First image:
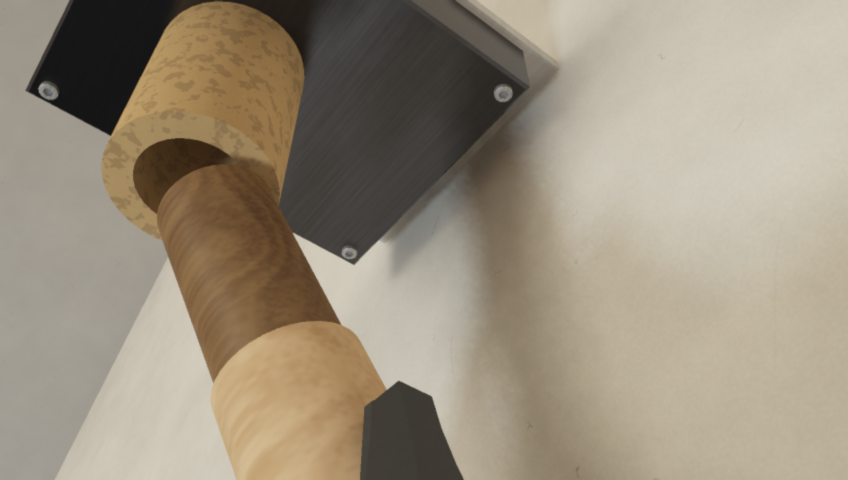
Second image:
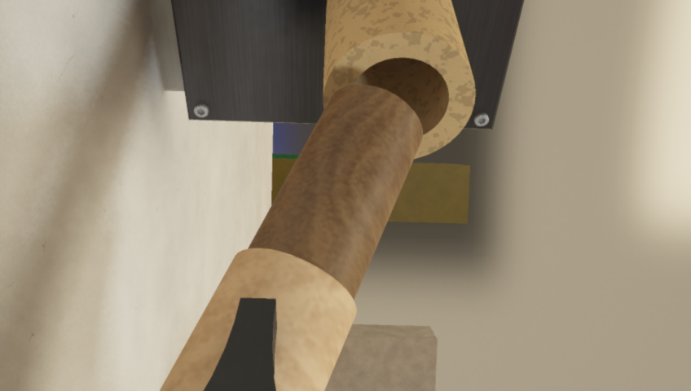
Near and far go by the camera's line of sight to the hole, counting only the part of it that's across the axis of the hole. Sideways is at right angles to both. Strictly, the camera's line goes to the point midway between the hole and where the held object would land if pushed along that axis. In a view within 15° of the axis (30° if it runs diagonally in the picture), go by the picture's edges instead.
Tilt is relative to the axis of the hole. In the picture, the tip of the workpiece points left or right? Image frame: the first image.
left
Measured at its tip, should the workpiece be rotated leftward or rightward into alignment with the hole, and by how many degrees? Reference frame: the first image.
Rightward, 24.2°
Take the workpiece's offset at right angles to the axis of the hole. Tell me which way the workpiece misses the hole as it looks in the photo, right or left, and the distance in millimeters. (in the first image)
Right, 5.9 millimeters
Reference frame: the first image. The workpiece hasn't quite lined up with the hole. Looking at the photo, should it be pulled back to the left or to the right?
It should be pulled back to the left.
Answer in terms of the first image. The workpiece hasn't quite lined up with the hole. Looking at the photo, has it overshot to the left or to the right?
It has overshot to the right.
